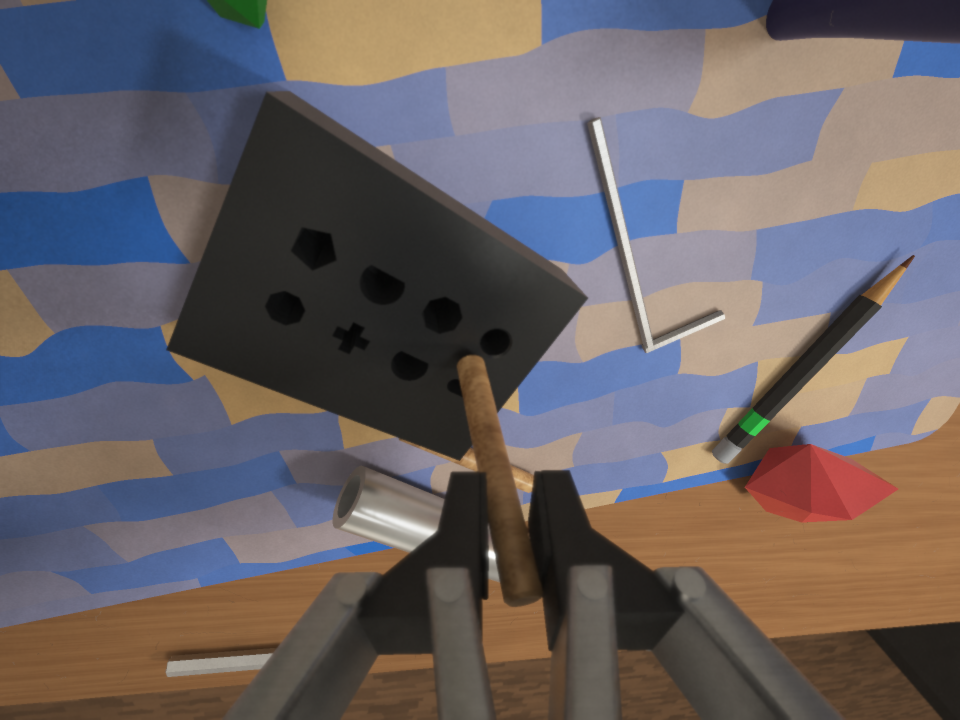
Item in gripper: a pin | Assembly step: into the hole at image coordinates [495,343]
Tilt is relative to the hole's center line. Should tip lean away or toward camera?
away

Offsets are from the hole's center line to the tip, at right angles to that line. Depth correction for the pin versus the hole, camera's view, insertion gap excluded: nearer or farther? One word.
nearer

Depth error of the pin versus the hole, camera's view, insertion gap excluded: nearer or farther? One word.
farther

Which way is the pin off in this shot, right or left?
It's off to the left.

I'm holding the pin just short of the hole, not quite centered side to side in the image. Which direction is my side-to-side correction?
Rightward.

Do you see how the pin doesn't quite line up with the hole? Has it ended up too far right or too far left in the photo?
It's ended up too far left.
